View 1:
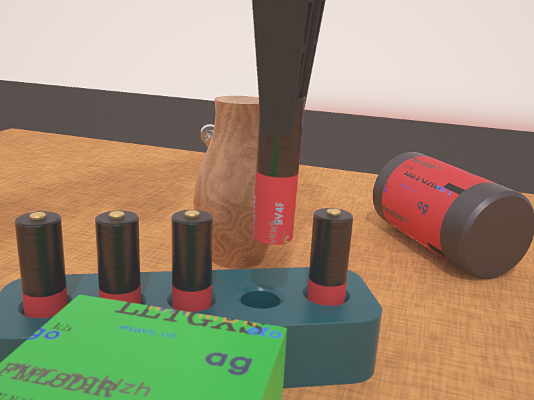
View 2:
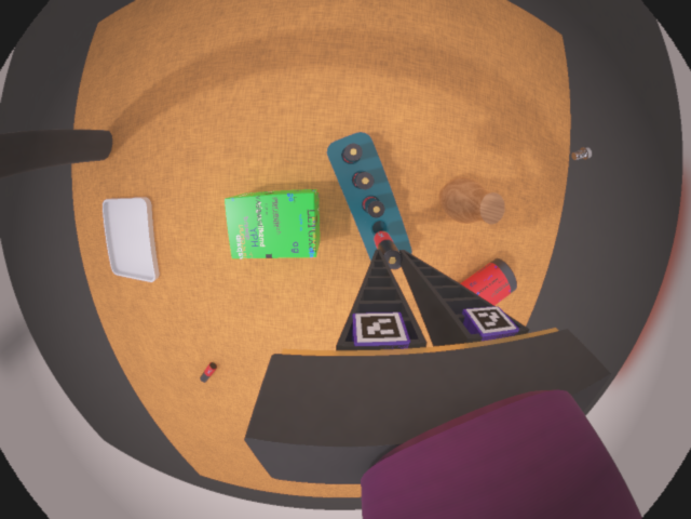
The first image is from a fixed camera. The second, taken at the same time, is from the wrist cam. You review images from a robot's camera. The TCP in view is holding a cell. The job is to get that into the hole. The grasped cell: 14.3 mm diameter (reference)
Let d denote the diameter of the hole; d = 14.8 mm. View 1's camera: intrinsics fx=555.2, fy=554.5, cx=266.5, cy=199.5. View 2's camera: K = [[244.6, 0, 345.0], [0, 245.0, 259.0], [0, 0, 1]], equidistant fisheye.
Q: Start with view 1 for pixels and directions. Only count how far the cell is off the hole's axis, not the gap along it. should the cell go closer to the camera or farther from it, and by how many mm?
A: farther from the camera, 3.2 mm
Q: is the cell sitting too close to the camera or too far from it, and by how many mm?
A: too close to the camera, 3.2 mm
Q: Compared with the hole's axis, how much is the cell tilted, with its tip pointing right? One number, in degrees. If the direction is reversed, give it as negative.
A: -1
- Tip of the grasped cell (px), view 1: (272, 236)
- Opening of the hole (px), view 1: (260, 296)
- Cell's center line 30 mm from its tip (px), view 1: (278, 154)
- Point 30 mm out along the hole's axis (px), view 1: (264, 220)
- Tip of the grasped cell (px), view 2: (382, 239)
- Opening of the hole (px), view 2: (380, 228)
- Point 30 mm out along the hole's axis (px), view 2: (386, 236)
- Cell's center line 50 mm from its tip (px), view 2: (392, 260)
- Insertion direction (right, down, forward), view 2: [-0.03, -0.34, 0.94]
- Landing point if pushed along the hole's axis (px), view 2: (377, 232)
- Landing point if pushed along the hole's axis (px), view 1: (269, 300)
